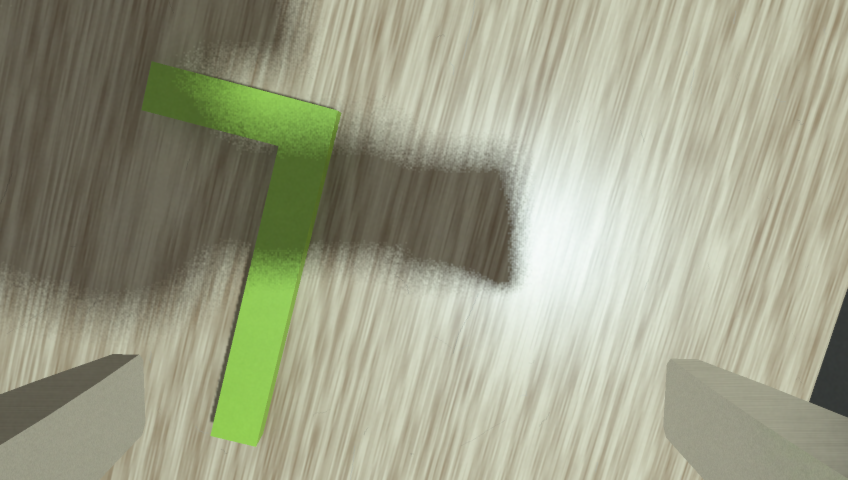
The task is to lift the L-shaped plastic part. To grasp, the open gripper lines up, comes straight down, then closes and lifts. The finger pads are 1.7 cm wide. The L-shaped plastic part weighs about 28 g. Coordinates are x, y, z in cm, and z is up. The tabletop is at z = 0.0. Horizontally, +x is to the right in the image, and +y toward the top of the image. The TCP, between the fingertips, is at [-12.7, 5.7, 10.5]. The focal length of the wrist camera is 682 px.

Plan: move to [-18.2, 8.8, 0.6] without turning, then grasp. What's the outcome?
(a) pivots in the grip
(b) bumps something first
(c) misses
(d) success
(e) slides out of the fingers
d

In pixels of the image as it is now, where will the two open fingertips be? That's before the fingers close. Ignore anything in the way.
[92, 205] and [405, 209]

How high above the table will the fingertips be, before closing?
0.6 cm
